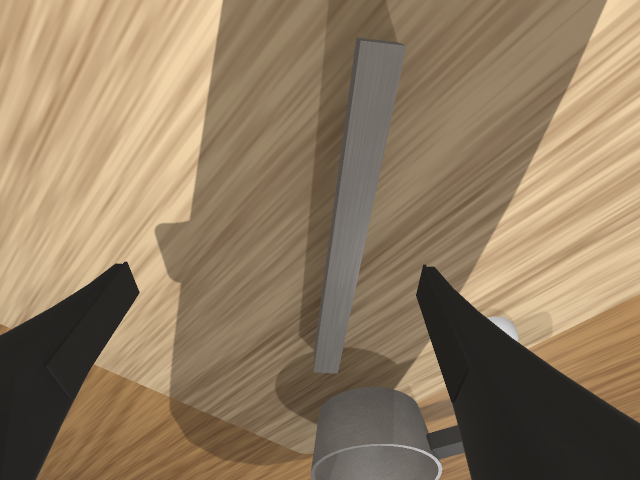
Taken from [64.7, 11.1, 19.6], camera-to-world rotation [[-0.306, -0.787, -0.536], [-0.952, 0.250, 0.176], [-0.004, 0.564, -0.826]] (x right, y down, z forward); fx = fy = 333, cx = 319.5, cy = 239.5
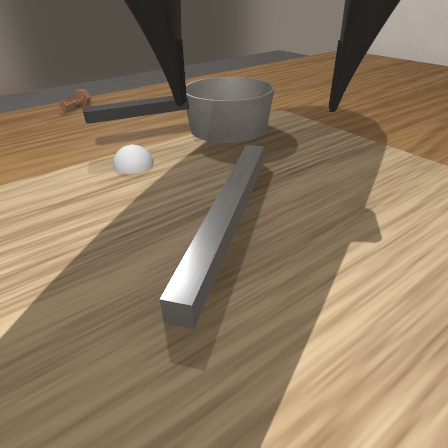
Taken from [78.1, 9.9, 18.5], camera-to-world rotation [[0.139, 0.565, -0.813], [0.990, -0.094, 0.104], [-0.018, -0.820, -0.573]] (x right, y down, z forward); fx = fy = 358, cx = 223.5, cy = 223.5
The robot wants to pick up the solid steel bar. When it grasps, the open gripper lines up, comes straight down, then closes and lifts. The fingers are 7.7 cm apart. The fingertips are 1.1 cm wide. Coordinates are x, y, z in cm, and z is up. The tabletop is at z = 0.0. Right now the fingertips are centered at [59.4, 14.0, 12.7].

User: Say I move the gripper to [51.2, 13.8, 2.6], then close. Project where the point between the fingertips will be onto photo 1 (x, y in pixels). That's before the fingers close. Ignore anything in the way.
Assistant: [344, 266]

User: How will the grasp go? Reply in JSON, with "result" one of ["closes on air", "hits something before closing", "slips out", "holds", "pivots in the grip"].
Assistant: {"result": "closes on air"}

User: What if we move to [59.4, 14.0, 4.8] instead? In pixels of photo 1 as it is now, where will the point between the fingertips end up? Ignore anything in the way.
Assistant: [295, 166]

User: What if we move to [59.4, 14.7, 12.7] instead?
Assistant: [252, 284]

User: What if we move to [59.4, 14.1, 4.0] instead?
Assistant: [294, 160]

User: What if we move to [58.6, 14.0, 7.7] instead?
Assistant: [297, 209]
